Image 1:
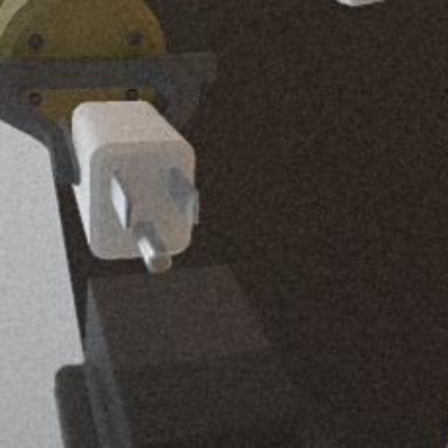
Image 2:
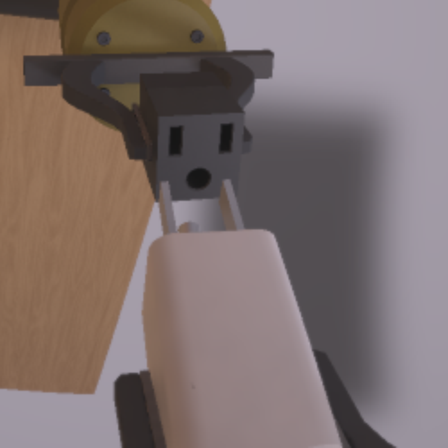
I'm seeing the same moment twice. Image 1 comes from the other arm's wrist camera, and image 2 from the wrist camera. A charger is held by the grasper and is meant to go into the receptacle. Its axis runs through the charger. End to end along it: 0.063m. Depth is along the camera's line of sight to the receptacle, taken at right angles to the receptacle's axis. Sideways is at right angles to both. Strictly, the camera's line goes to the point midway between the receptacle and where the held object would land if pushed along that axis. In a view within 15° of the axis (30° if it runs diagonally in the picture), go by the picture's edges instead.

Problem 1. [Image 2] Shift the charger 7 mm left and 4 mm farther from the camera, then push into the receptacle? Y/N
No. That move goes the wrong way. Tilt the charger's back end 8° right and 10° closer to the camera, pivoting on its leading end. Shift the charger 7 mm right and 4 mm farther from the camera. Then slide it straight in.
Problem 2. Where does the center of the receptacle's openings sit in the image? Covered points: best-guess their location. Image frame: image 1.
(152, 327)
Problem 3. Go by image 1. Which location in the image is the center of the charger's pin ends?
(161, 236)
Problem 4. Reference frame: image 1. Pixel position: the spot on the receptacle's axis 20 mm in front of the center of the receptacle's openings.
(126, 254)
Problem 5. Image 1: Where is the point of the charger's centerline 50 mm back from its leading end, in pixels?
(120, 161)
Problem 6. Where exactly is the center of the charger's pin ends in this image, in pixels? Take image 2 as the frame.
(191, 208)
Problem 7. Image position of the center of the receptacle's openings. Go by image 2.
(199, 158)
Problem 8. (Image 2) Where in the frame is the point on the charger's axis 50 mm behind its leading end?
(235, 424)
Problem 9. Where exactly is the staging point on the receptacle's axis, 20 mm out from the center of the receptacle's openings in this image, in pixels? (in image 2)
(221, 199)
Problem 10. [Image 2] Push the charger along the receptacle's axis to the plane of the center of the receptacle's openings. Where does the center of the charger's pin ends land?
(170, 158)
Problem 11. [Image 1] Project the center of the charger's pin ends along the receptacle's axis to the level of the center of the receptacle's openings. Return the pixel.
(197, 319)
